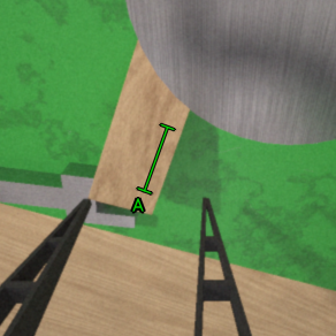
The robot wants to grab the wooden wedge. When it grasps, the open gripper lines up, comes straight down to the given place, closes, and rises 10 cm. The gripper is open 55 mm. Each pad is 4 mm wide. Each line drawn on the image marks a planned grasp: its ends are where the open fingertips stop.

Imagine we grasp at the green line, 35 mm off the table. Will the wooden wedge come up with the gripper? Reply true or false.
false
